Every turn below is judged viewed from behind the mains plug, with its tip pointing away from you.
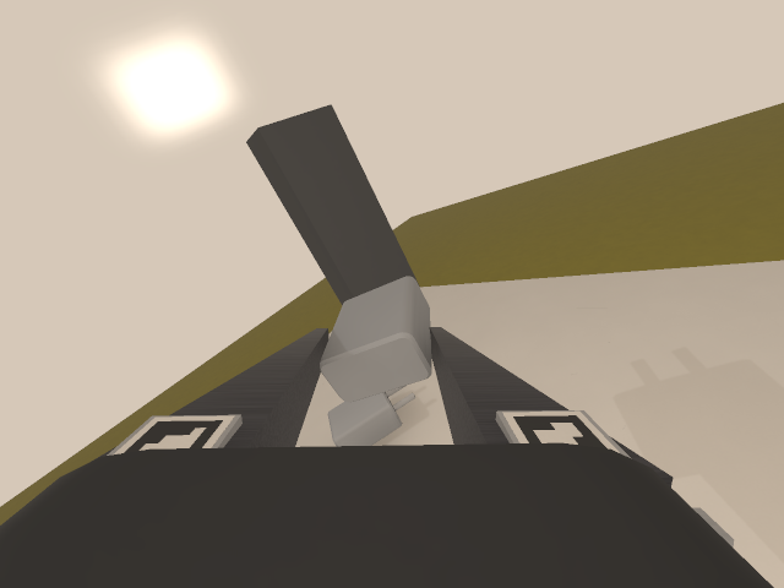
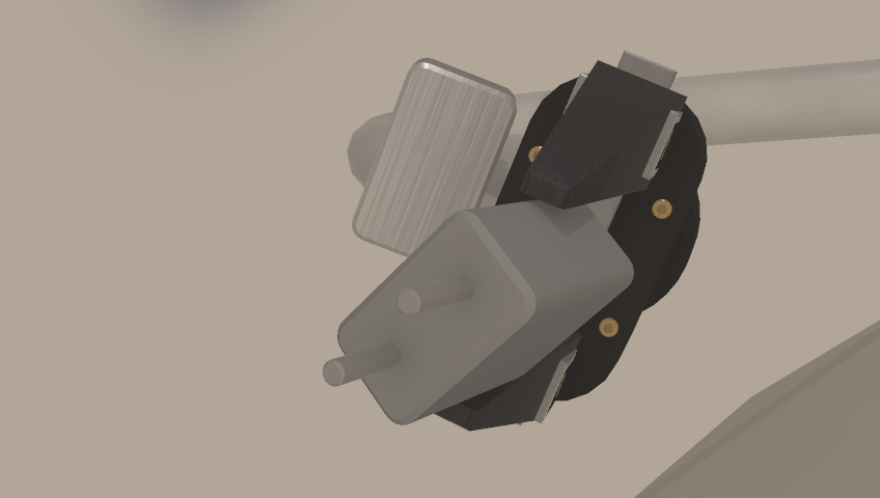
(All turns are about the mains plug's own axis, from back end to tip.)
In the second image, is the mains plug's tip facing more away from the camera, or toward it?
toward
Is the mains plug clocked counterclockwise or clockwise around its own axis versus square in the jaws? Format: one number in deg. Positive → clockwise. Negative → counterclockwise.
-26
